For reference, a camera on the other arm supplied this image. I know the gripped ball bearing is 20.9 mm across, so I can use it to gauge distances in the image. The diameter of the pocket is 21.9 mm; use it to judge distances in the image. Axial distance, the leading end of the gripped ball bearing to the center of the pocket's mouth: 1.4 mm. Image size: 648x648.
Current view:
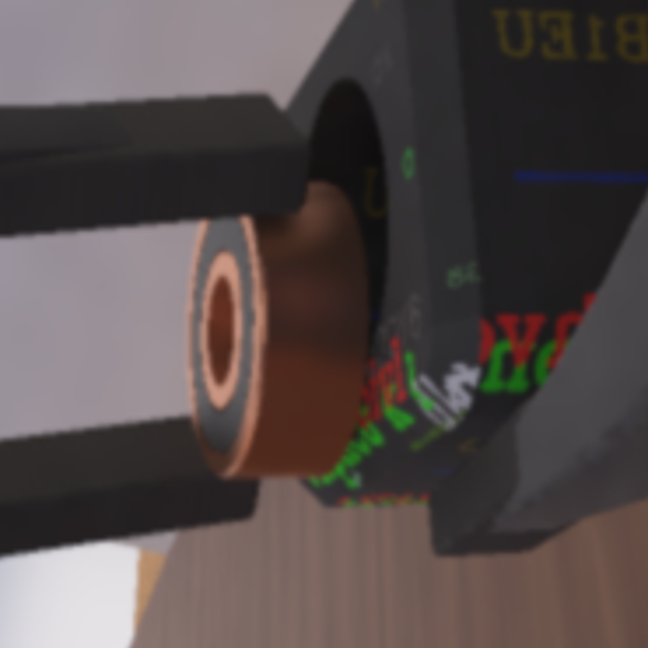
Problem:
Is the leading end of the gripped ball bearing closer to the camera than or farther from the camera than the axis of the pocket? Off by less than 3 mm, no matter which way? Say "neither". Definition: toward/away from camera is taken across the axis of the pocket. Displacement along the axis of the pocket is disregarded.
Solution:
neither
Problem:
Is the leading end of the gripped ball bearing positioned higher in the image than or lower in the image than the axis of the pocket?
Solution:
lower
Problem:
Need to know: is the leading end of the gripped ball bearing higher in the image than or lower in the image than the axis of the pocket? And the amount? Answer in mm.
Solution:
6.9 mm lower
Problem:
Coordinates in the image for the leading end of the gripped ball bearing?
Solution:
(320, 333)
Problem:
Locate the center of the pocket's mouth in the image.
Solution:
(340, 236)
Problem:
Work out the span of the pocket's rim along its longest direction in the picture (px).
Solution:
312
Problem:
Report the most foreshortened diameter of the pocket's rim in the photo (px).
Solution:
90
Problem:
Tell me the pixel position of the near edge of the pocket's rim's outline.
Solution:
(389, 231)
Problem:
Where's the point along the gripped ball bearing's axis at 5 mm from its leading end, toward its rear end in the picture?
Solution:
(253, 331)
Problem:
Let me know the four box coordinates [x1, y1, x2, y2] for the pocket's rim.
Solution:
[298, 76, 388, 388]
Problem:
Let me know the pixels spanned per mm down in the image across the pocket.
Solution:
14.3
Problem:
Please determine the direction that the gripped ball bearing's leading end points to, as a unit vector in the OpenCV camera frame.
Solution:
[0.96, -0.02, 0.27]
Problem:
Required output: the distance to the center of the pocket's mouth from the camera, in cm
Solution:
12.9 cm
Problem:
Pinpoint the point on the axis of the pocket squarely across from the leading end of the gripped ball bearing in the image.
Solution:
(321, 236)
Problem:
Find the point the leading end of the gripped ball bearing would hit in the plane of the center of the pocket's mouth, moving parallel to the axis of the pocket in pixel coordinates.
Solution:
(338, 333)
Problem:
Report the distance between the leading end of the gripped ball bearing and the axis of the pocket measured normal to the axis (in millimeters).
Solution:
6.9
